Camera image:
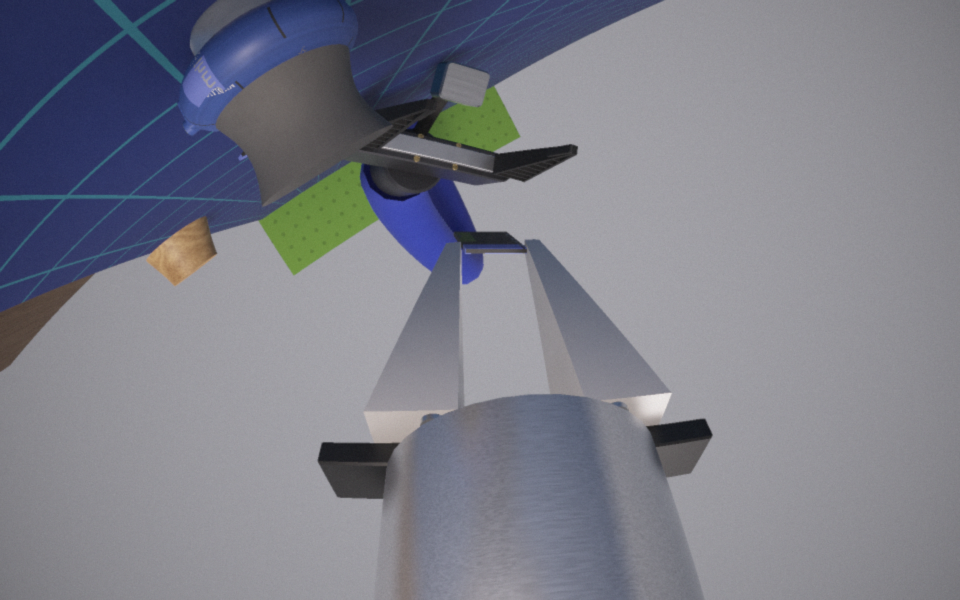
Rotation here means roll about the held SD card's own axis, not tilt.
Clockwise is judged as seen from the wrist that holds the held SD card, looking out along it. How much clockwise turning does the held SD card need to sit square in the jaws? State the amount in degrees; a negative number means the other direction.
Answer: -5
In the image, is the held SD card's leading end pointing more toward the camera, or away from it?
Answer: Away
